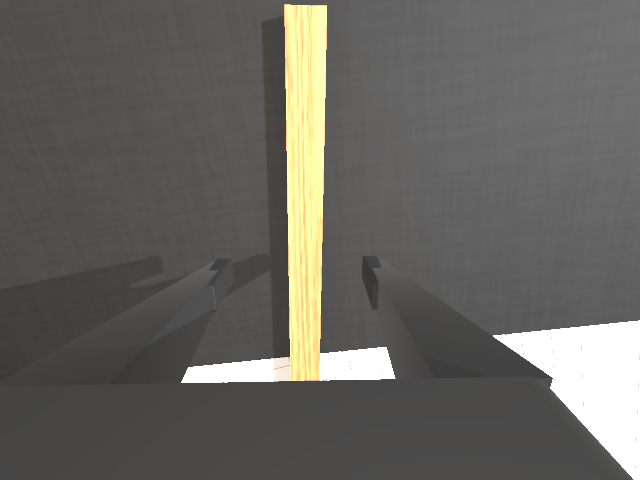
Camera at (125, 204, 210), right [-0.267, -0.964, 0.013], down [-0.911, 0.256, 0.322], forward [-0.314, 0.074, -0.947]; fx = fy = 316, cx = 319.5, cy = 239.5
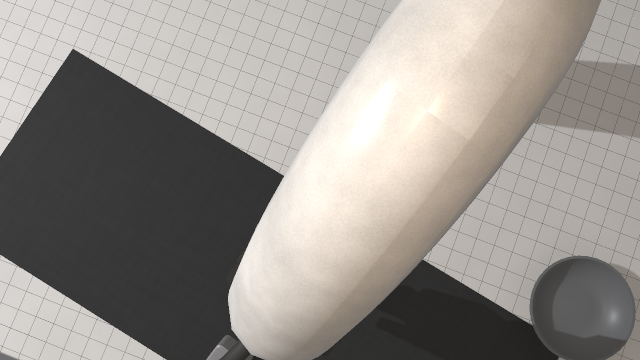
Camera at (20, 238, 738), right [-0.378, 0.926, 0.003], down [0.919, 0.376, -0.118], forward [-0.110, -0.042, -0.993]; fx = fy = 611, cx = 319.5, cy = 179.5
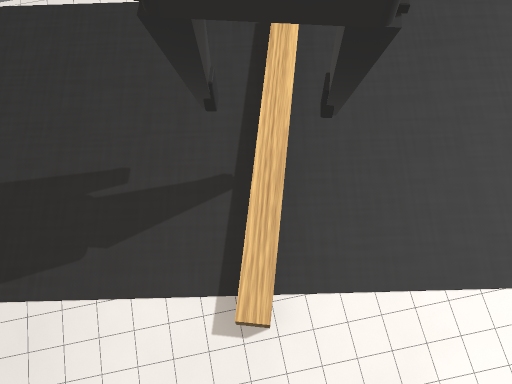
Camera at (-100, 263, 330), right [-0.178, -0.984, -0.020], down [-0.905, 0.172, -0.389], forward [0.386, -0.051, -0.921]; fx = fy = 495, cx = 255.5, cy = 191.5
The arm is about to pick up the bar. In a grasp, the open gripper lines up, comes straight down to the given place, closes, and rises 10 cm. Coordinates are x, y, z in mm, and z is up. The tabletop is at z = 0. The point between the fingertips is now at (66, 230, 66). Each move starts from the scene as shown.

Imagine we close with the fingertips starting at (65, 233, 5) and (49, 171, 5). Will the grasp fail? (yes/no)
yes

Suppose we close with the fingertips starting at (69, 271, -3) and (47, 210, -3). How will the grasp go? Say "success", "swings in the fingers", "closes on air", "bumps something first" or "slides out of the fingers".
bumps something first

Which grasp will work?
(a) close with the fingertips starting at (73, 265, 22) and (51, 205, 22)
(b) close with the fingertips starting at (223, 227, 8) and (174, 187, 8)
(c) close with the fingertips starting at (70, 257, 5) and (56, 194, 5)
(c)

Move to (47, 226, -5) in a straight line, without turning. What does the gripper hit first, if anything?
The table

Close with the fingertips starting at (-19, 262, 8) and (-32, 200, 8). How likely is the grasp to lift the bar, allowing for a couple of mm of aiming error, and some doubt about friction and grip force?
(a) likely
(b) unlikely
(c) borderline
c
